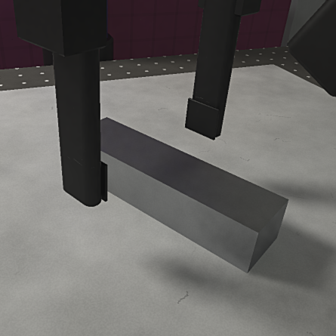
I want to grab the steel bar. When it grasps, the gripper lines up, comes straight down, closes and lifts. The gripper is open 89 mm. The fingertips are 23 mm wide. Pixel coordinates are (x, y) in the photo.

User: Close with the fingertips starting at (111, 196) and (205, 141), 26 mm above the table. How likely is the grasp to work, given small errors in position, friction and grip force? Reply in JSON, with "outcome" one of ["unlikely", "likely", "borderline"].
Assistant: {"outcome": "borderline"}
